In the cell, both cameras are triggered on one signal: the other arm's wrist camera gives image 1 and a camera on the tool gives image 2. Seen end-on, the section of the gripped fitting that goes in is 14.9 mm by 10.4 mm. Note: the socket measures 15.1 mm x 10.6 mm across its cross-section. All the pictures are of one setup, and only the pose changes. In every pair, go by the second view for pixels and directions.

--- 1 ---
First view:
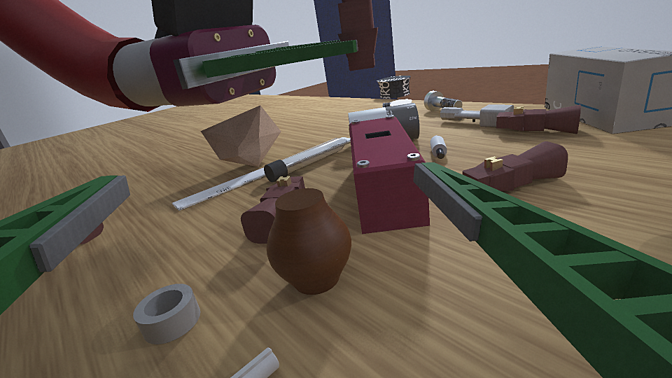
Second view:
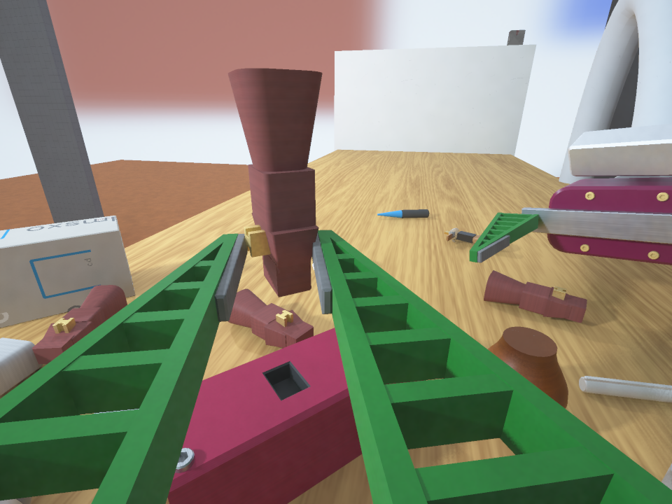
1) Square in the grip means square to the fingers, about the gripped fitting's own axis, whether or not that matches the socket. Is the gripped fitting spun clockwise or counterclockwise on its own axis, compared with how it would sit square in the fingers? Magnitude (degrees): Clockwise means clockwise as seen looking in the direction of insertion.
Counterclockwise, 19 degrees
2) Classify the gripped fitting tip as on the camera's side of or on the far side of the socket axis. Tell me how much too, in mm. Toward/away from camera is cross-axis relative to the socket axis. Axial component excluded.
Camera's side, 4.2 mm
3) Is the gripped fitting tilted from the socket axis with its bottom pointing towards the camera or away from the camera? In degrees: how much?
0 degrees
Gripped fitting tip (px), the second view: [286, 283]
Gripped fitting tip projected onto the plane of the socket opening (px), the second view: [293, 387]

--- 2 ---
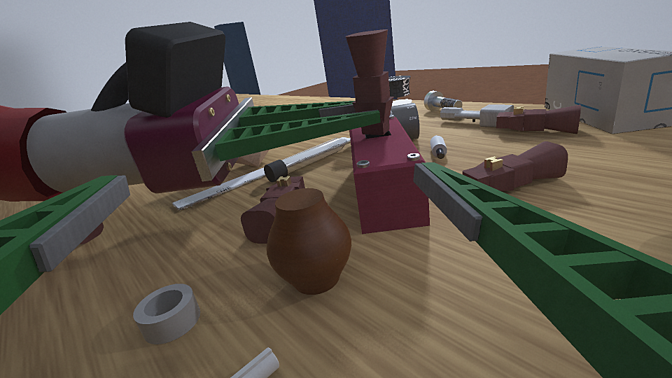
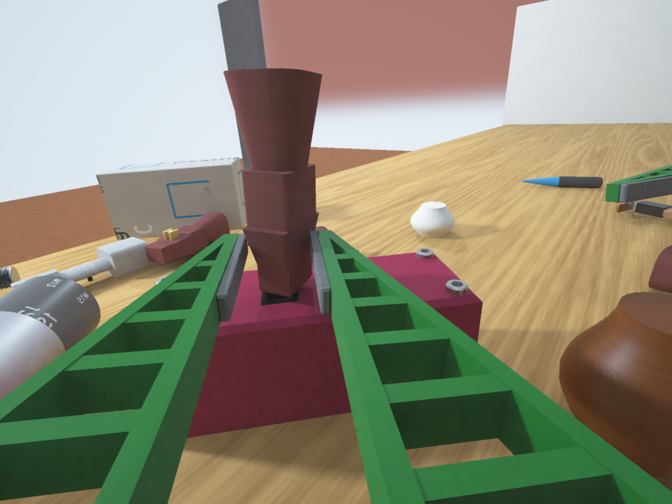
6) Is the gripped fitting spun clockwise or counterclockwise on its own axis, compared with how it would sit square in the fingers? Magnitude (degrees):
Clockwise, 29 degrees
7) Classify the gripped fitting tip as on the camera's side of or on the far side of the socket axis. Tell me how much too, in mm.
Camera's side, 1.3 mm
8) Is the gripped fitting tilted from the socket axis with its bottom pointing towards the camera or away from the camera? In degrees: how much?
0 degrees
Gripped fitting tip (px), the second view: [287, 283]
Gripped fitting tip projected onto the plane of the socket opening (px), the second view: [287, 290]

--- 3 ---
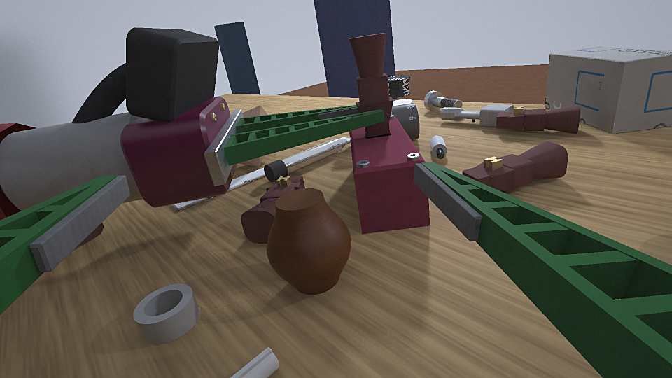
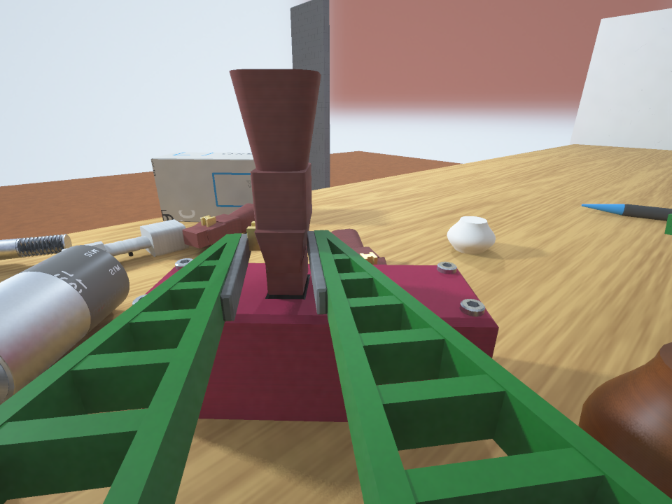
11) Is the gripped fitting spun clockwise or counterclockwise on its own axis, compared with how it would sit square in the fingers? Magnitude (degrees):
Clockwise, 9 degrees
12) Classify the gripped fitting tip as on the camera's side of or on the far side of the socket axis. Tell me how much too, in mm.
0.0 mm
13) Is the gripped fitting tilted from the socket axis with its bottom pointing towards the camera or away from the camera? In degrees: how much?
0 degrees
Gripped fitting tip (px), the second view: [289, 283]
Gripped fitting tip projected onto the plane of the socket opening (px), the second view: [289, 285]

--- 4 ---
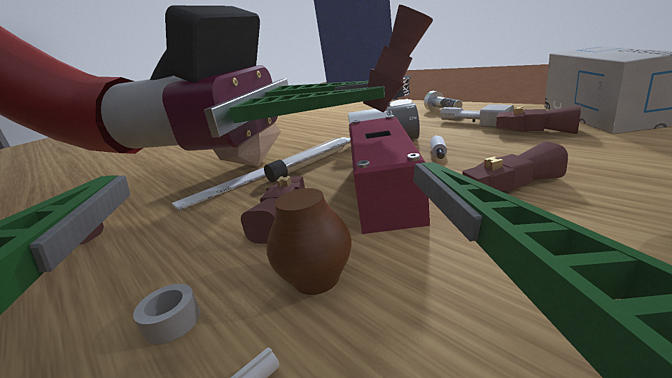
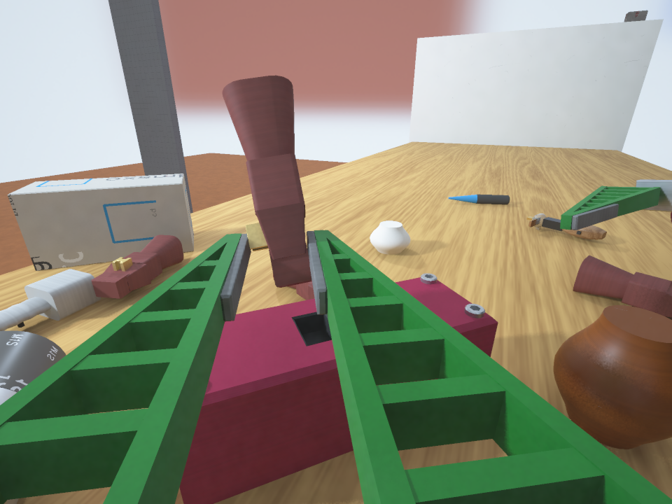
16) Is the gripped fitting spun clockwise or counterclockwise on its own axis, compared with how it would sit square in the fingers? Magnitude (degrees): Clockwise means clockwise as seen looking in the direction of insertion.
Clockwise, 2 degrees
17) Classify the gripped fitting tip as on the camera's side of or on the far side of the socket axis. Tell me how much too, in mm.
Camera's side, 1.7 mm
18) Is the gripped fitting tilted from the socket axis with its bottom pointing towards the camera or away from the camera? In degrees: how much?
Towards, 29 degrees
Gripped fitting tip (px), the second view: [295, 284]
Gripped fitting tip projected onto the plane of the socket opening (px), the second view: [297, 330]

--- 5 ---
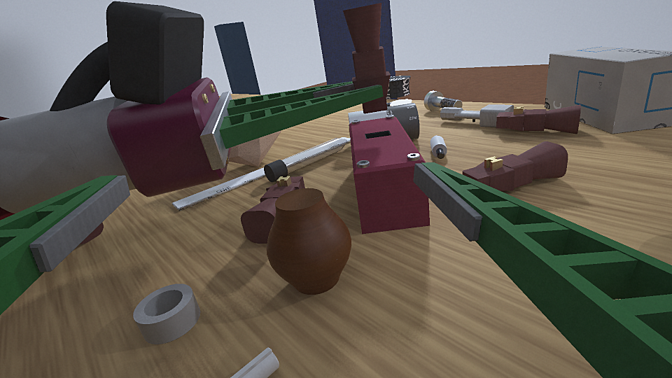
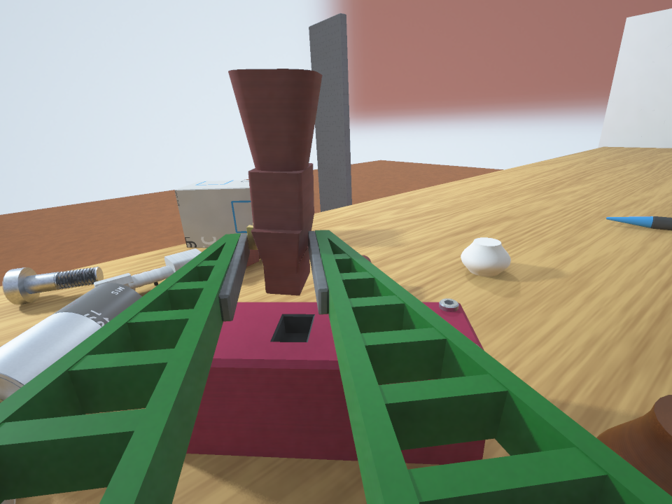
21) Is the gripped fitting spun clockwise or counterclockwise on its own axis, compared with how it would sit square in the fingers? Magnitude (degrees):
Clockwise, 15 degrees
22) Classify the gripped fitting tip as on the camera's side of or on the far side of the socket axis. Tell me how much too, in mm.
Camera's side, 0.1 mm
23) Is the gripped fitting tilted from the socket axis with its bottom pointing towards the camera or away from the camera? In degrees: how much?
Away, 2 degrees
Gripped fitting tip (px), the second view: [289, 283]
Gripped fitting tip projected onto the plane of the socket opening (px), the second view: [293, 327]

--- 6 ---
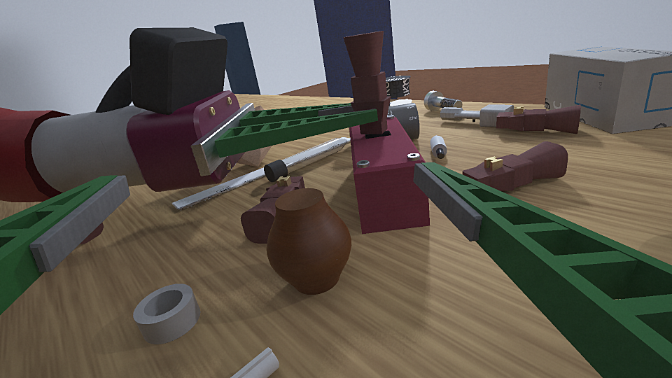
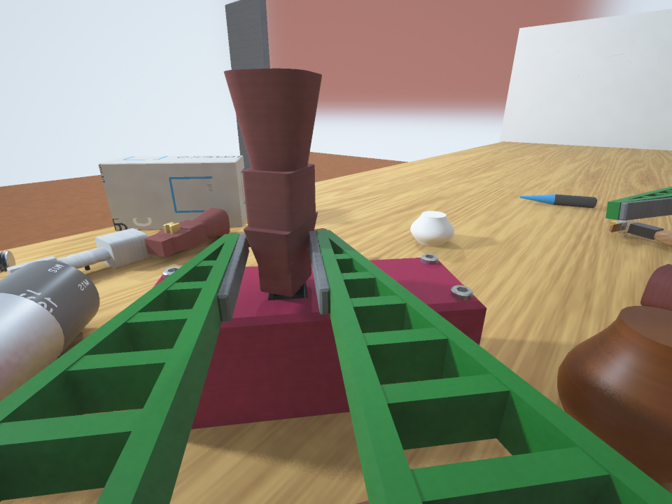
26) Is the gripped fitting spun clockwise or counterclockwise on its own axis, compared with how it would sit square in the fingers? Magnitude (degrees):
Clockwise, 26 degrees
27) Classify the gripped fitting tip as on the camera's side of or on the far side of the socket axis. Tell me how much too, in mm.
Camera's side, 2.1 mm
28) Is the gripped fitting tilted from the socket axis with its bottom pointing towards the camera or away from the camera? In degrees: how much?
0 degrees
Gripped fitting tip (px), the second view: [287, 283]
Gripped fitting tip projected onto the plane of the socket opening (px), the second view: [287, 289]
